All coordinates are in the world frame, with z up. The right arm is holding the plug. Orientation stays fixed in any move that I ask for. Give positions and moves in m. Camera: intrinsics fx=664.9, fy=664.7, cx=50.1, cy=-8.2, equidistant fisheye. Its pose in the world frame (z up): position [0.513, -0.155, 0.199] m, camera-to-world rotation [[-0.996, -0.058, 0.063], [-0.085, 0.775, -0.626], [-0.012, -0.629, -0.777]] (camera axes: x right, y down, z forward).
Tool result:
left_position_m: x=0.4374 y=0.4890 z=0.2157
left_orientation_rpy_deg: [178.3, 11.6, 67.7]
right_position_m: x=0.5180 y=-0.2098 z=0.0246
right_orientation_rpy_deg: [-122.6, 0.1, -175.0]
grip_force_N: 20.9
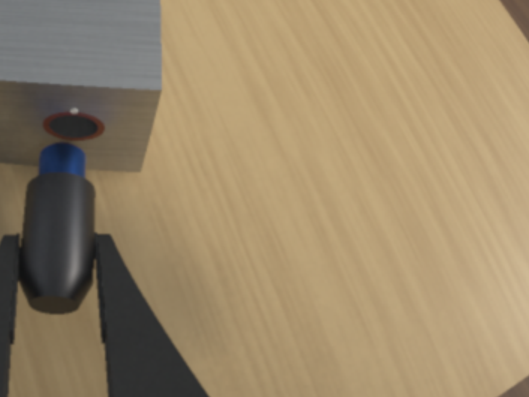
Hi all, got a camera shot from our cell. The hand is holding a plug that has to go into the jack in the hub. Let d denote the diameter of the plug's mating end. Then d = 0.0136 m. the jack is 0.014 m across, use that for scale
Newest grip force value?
20.9 N
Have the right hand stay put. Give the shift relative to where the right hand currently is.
x=0.0000 y=0.0000 z=0.0000
